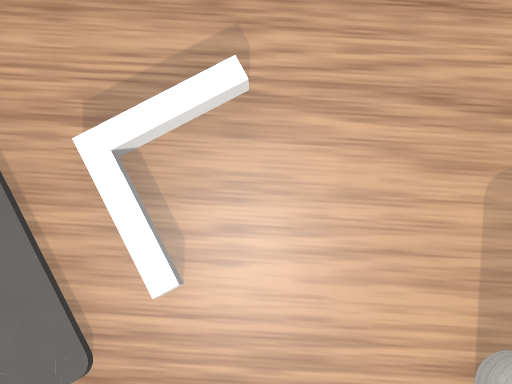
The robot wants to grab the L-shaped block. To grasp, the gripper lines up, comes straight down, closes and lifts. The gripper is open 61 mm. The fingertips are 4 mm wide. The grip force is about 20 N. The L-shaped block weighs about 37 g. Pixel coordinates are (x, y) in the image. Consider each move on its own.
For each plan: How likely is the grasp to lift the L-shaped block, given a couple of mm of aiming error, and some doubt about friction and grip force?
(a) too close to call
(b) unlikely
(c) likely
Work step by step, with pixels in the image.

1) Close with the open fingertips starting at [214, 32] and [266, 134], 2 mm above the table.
Way in: clear.
The fingers overlap it by 16 mm from their tips.
Width at the pads: 13 mm
Once gripped, the pads press on it head-on.
Weight: about 37 g
Center of mass: [151, 162], 62 mm horizontally from the middle of where it's gripped
The pads can hold that.
Answer: c

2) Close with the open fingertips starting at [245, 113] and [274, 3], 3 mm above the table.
Way in: clear.
The fingers overlap it by 14 mm from their tips.
They only catch its edge, so the first finger pushes it aside.
Answer: b

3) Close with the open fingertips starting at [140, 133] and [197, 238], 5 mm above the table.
Way in: a finger hits the L-shaped block at [140, 122].
Answer: b

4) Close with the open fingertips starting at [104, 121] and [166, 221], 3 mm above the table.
Way in: clear.
The fingers overlap it by 15 mm from their tips.
Width at the pads: 14 mm
Once gripped, the pads press on it head-on.
Weight: about 37 g
Center of mass: [151, 162], 23 mm horizontally from the middle of where it's gripped
The pads can hold that.
Answer: c

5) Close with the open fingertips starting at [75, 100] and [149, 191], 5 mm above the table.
Way in: clear.
The fingers overlap it by 13 mm from their tips.
Width at the pads: 14 mm
Once gripped, the pads press on it about 10° from head-on.
Weight: about 37 g
Center of mass: [151, 162], 22 mm horizontally from the middle of where it's gripped
The pads can hold that.
Answer: c

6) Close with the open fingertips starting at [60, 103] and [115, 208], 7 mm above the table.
Way in: a finger hits the L-shaped block at [123, 218].
Answer: b
